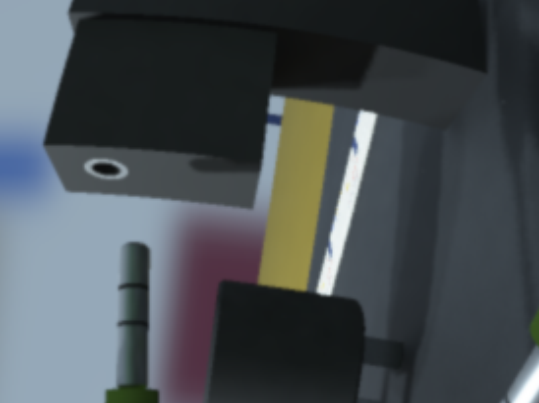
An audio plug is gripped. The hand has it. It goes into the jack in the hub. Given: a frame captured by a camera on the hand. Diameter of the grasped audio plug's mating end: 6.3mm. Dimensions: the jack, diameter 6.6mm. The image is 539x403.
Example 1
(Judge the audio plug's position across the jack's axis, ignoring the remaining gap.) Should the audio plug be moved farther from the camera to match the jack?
Yes

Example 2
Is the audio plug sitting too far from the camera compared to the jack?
No

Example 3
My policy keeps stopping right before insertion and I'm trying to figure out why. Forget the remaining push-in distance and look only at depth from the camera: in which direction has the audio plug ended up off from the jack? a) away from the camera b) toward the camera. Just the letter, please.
b

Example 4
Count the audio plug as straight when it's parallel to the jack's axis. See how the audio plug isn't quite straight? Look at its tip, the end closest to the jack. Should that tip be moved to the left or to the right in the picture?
Right

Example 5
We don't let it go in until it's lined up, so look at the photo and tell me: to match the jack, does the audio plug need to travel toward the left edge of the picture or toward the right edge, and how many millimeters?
Toward the left edge, 8.9 mm
